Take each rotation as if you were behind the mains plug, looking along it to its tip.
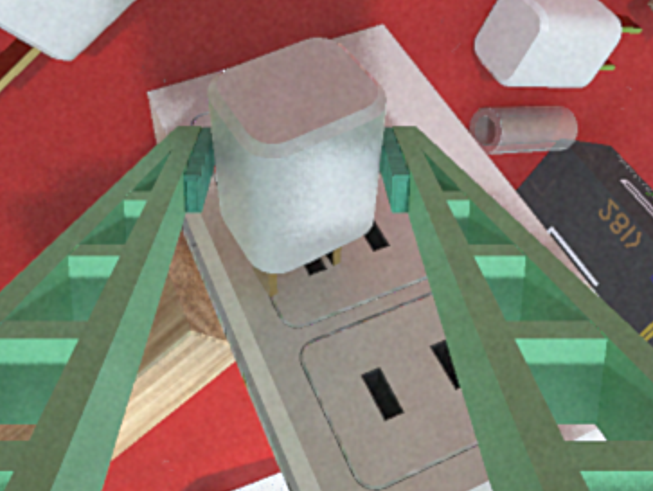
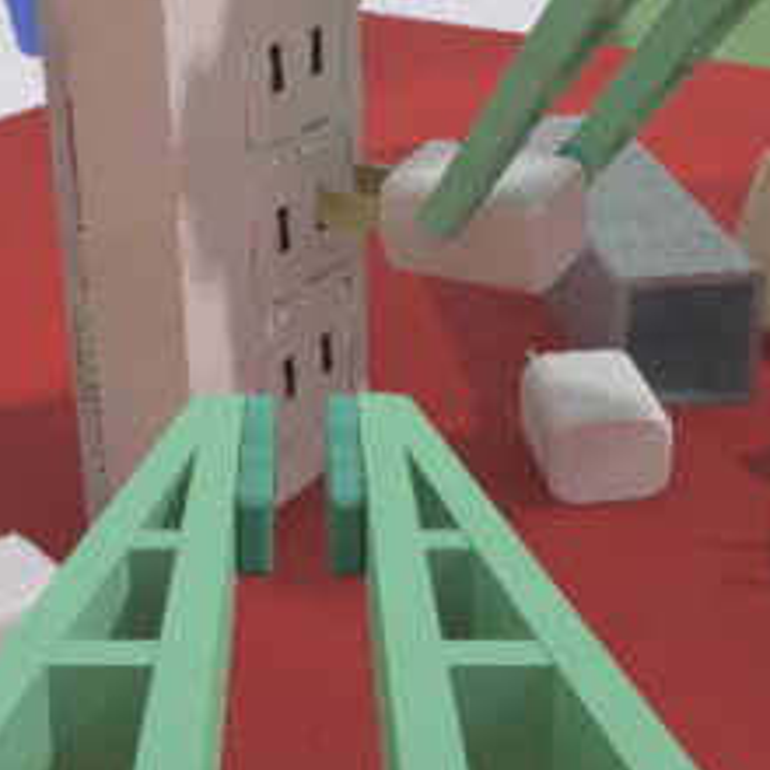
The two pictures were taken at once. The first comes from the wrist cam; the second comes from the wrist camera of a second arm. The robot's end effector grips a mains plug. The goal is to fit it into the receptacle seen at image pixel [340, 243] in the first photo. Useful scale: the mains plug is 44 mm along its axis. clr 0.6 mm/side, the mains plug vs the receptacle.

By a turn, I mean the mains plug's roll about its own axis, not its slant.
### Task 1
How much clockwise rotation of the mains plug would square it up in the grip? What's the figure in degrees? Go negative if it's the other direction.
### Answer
29.8
